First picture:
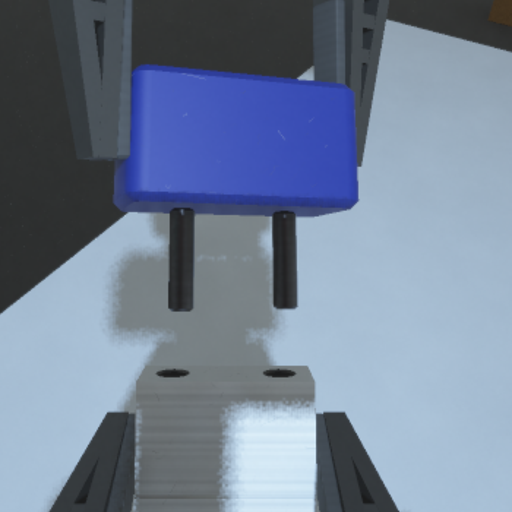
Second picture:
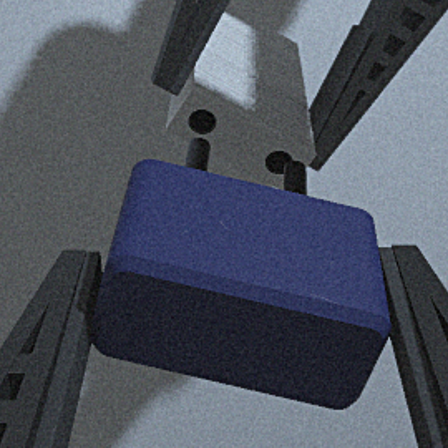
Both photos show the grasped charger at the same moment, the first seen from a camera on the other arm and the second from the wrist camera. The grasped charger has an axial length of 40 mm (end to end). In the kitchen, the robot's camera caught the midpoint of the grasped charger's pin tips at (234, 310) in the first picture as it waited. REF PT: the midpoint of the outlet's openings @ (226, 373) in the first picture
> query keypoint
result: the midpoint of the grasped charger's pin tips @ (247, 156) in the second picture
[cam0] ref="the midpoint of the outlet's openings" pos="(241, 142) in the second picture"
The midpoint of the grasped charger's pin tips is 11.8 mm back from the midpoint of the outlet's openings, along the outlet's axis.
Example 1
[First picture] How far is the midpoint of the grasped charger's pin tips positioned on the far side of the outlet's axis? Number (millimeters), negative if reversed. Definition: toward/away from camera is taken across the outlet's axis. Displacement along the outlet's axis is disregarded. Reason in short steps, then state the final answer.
The first picture: leading end at (234, 310), outlet at (226, 373)
The second picture: leading end at (247, 156), outlet at (241, 142)
Let g be the gap along the axis, d the offset away from the first picture's camera, and s the offset to the right in the first picture
s ≈ 1.5 mm
In the first picture it looks 10.3 mm out along the axis: 0.97 g + 0.24 d = 10.3
In the second picture it looks 2.6 mm out along the axis: 0.56 g + 0.71 d - 0.43 s = 2.6
Solving: g = 11.8 mm, d = -4.7 mm
Final answer: -4.7

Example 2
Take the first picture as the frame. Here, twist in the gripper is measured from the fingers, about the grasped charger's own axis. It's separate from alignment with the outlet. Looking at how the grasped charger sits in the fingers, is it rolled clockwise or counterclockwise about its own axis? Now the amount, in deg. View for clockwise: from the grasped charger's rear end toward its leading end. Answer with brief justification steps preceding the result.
Across its leading end, its midline runs from (168, 311) to (296, 309)
Square in the fingers, that would run from (174, 312) to (287, 308)
So it's rolled about 15° clockwise
Final answer: Clockwise, 15°

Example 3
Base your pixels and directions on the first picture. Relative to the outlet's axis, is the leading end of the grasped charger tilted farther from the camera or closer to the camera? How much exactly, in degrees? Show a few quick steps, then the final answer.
If it were straight, the grasped charger would be seen about 81° from end-on
It's seen about 87° from end-on
Its rear end leans 87 - 81 = 6° farther from the camera, so its leading end points closer to the camera
Final answer: Closer, 6°

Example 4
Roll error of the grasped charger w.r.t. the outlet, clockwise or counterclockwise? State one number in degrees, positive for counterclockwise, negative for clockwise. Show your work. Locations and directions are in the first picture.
Across its leading end, its midline runs from (168, 311) to (296, 309)
Matched to the outlet, that would run from (167, 310) to (301, 310)
So it's rolled about 17° counterclockwise
Final answer: 17
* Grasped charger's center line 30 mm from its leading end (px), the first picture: (234, 140)
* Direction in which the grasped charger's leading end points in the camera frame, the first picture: [0.00, 0.98, -0.20]
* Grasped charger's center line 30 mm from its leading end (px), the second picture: (239, 285)
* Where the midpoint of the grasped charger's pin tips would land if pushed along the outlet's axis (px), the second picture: (246, 122)
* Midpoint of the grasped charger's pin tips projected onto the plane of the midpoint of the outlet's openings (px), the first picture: (234, 380)

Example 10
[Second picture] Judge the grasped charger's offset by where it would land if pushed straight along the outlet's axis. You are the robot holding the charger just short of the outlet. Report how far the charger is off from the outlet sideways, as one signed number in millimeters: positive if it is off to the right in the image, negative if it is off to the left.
+1.2 mm

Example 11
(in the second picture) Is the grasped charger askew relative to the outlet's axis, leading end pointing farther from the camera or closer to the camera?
Closer

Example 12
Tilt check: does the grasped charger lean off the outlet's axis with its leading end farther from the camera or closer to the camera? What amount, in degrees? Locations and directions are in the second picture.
Closer, 5°
